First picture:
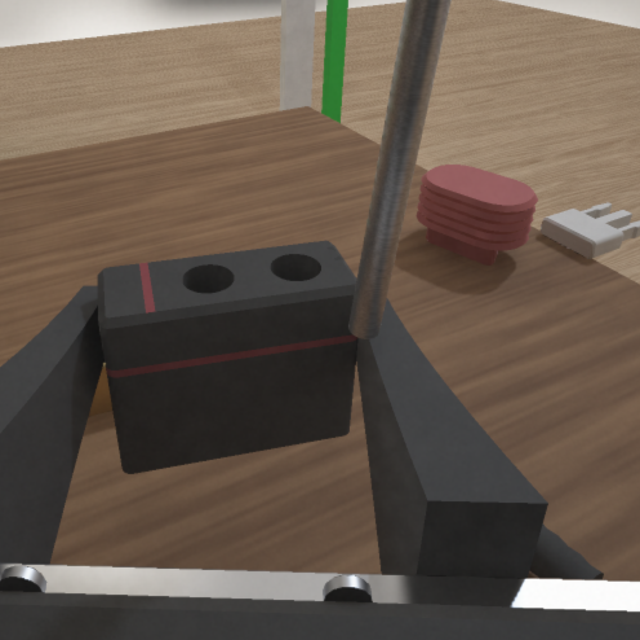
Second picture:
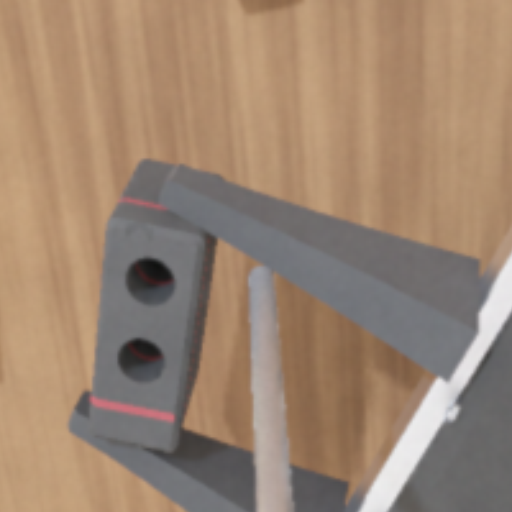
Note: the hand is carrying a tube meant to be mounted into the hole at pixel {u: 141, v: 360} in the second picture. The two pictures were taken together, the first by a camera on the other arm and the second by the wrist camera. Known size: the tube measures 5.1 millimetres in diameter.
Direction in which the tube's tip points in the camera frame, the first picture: [-0.04, 0.81, 0.59]
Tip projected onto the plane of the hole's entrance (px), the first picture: (363, 330)
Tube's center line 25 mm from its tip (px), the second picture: (264, 331)
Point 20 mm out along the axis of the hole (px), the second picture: (124, 405)
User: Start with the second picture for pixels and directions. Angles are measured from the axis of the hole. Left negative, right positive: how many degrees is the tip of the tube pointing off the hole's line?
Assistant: -5.9°
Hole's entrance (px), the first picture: (208, 278)
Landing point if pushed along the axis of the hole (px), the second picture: (261, 277)
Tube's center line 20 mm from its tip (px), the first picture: (383, 228)
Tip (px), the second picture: (261, 278)
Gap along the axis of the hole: 0.4 mm
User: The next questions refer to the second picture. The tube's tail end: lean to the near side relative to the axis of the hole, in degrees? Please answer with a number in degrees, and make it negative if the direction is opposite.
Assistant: 2.5
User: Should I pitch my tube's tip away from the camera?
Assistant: No.
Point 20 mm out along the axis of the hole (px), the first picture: (203, 181)
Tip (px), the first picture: (363, 328)
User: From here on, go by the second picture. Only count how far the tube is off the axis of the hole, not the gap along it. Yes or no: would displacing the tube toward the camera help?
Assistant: No
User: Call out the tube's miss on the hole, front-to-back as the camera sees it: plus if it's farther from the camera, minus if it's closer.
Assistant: -25.6 mm
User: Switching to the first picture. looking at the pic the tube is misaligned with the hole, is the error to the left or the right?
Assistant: to the right
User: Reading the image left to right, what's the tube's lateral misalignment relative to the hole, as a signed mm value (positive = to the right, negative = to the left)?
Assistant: +27.6 mm
